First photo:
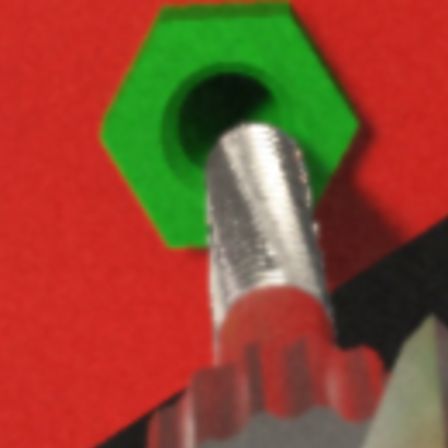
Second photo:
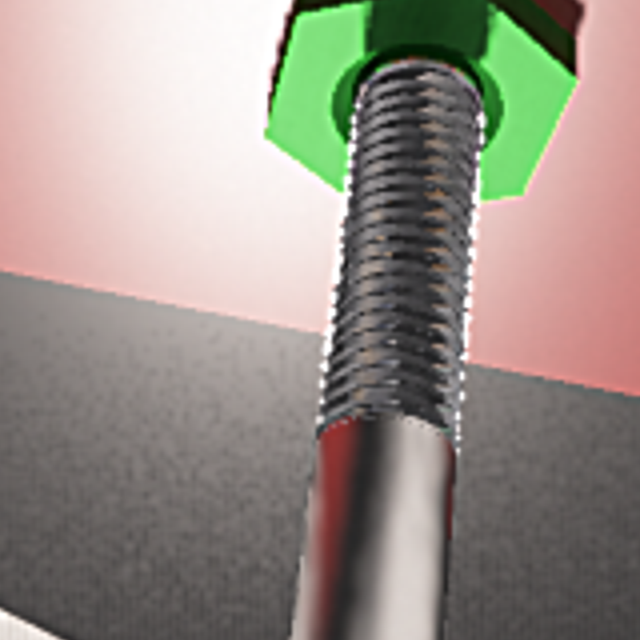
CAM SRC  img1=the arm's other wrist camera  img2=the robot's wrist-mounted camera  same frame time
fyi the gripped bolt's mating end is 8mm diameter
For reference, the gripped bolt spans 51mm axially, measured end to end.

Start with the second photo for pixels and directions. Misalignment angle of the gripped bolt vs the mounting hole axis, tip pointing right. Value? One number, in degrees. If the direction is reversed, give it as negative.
+3

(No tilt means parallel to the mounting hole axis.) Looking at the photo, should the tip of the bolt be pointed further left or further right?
It should be pointed further left.

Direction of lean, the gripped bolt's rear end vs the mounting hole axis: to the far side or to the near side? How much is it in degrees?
1° to the near side

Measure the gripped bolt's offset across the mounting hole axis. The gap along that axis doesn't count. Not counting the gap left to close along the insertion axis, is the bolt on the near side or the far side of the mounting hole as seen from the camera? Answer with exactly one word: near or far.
near

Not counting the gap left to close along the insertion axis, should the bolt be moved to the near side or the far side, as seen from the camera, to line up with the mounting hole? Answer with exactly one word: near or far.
far
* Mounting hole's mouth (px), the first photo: (229, 131)
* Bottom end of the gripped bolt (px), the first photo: (254, 172)
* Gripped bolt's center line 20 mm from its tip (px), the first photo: (269, 298)
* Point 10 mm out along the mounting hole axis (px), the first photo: (228, 189)
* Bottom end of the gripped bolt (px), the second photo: (420, 106)
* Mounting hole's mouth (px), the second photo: (417, 110)
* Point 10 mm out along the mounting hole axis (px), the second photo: (412, 232)
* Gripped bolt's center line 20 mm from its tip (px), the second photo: (394, 365)
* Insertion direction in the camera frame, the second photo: [0.04, -0.89, 0.44]
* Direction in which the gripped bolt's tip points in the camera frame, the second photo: [0.09, -0.89, 0.45]
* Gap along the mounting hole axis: 3 mm
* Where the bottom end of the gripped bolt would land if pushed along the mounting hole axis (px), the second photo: (421, 75)
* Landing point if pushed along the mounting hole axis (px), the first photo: (254, 158)

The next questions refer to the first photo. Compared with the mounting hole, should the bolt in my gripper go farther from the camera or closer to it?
It should go closer to the camera.

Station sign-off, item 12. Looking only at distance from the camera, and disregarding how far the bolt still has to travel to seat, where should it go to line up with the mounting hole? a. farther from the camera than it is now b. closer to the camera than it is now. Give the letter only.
b
